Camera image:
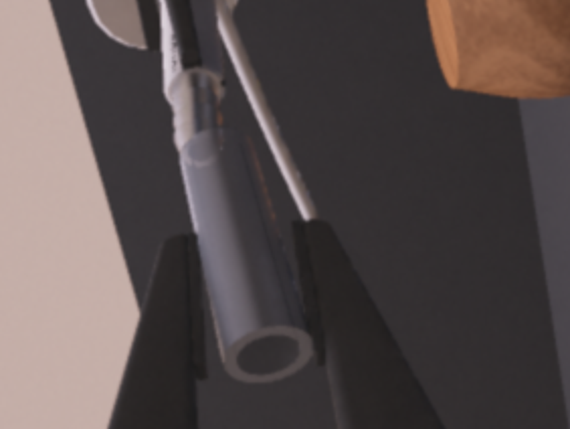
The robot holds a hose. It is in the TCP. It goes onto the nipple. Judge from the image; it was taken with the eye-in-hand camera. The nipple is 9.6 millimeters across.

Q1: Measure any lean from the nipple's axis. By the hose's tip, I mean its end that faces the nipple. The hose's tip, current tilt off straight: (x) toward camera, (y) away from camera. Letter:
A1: y

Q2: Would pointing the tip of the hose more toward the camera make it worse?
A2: No

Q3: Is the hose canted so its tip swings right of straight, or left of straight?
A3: Left

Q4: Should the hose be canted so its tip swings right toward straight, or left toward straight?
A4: Right
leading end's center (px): [217, 155]
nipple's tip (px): [200, 152]
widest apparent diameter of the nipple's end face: 39 px
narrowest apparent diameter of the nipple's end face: 29 px
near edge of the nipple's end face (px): [198, 137]
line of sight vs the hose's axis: 42°
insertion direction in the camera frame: [-0.08, -0.74, 0.67]
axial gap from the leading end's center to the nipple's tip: 1.6 mm
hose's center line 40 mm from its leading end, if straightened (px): [234, 328]
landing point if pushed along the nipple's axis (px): [216, 149]
